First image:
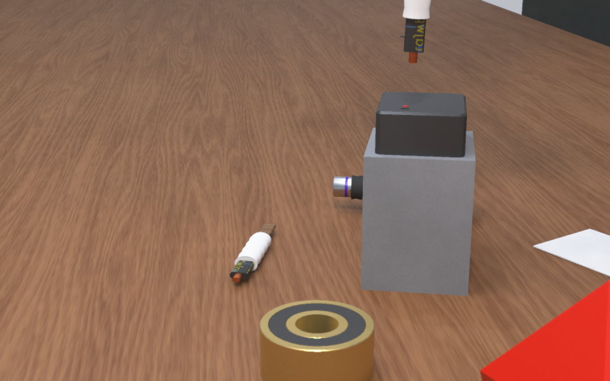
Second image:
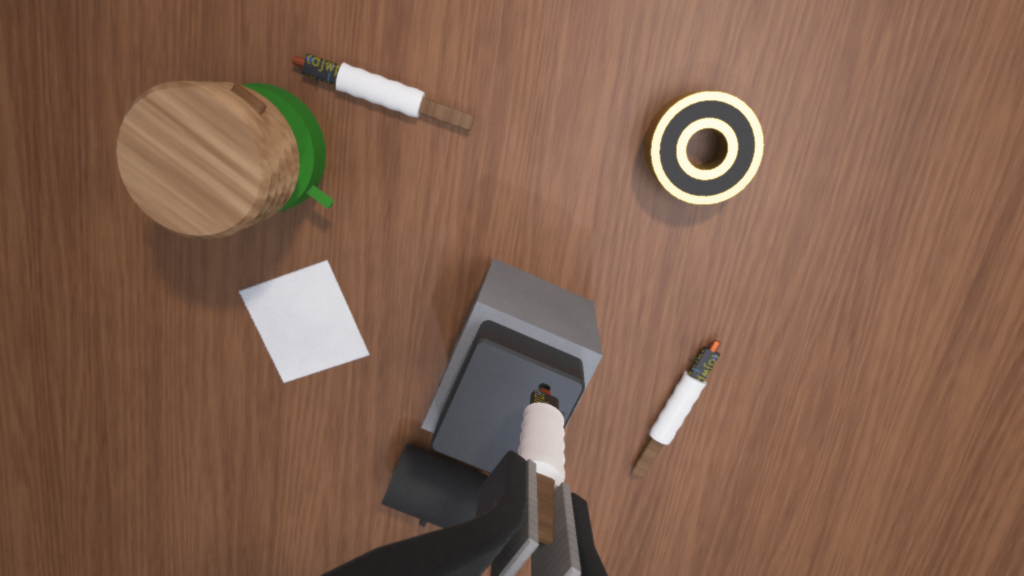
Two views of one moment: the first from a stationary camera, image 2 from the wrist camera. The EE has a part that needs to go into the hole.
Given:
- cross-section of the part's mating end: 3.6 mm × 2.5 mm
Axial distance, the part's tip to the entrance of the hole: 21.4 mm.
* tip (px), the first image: (412, 62)
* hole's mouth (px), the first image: (405, 108)
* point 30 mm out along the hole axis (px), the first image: (407, 38)
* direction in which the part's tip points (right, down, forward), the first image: [-0.03, 0.92, 0.39]
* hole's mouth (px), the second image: (544, 387)
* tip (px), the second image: (545, 393)
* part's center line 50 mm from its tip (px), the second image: (540, 473)
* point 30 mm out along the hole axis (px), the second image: (542, 433)
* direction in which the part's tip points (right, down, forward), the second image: [0.05, -0.20, 0.98]
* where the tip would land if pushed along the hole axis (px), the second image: (546, 364)
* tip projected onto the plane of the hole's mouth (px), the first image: (410, 113)

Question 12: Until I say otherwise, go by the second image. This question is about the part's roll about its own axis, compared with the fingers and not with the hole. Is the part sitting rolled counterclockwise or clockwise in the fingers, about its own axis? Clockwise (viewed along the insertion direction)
counterclockwise

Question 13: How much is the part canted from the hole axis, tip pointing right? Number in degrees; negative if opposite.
0

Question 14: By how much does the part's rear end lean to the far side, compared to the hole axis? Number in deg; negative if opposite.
-5

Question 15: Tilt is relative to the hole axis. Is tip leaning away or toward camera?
away

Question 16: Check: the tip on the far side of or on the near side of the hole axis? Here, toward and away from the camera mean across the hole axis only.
near side

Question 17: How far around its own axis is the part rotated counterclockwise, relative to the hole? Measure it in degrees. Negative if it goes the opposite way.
2

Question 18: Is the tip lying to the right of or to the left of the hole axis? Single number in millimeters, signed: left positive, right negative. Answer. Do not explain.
0
